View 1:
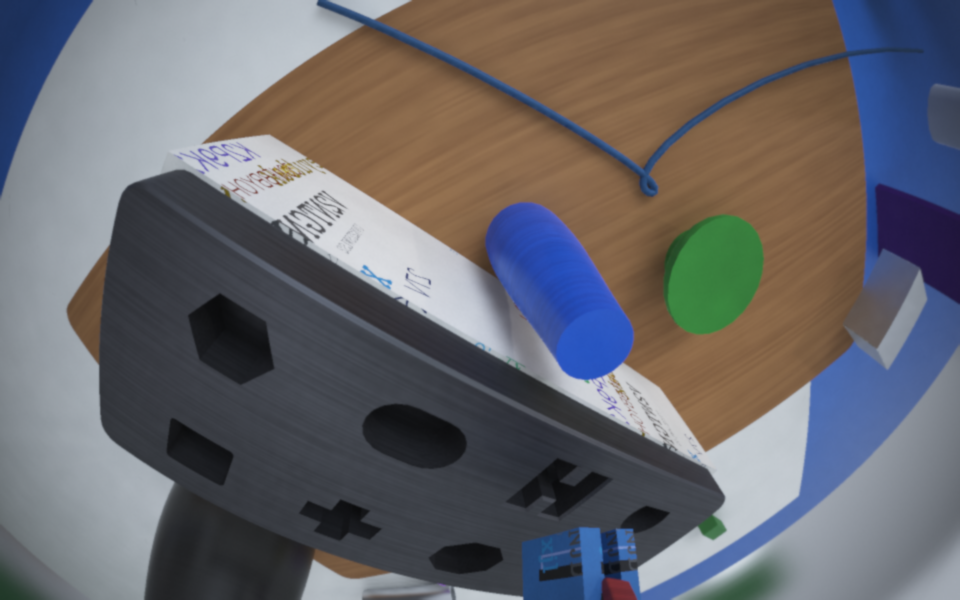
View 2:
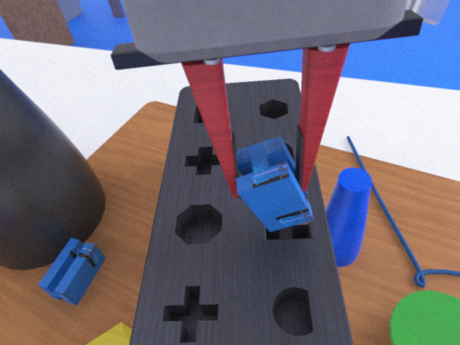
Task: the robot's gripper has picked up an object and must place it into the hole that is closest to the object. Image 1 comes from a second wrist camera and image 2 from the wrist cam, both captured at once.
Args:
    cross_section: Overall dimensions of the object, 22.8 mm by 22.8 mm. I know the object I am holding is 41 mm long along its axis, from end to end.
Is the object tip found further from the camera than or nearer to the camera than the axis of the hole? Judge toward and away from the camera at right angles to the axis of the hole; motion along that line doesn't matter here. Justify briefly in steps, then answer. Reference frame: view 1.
View 1: tip at [577, 537], hole at [558, 493]
View 2: tip at [287, 206], hole at [286, 219]
Let g be the gap along the axis, d the offset away from view 1's camera, and s the offset to the right in view 1
s ≈ 1.6 mm
In view 1 it looks 14.5 mm out along the axis: 0.84 g + 0.55 d = 14.5
In view 2 it looks 6.8 mm out along the axis: 0.56 g - 0.73 d - 0.39 s = 6.8
Solving: g = 15.9 mm, d = 2.0 mm
Final answer: further
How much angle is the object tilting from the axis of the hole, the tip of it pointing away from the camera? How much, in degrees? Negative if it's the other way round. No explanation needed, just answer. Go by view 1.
-17
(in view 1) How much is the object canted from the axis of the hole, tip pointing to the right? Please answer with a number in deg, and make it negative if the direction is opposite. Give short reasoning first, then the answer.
Tip at [577, 537]
10 mm back along its center line: [580, 569]
If it were straight, that would be at [586, 566]
The difference has a component of 7.4 px to the left
At about 3.66 px/mm, that's 7.4 / 3.66 = 2.0 mm
Its tail end leans asin(2.0 / 10) = 12° that way, so its tip points to the right
Final answer: 12
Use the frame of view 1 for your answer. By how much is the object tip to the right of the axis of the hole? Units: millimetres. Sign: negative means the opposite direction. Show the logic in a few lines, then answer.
Tip at [577, 537], hole at [558, 493]
Gap along the axis ≈ 15.9 mm
Pushed straight in, it lands at [564, 495]
Its miss has a component of 5.1 px to the right
Scale that way ≈ 3.24 px/mm
Offset = 5.1 / 3.24 = 1.6 mm
Final answer: 1.6
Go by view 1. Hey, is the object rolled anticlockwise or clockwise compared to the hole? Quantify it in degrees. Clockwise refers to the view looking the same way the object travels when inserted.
4° anticlockwise
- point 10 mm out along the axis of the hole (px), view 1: [566, 519]
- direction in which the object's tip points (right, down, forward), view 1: [0.01, -0.71, 0.70]
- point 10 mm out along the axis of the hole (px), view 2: [286, 209]
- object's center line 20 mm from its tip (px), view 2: [275, 187]
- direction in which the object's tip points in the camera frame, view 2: [0.42, 0.52, 0.75]
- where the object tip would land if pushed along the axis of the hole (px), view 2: [286, 223]
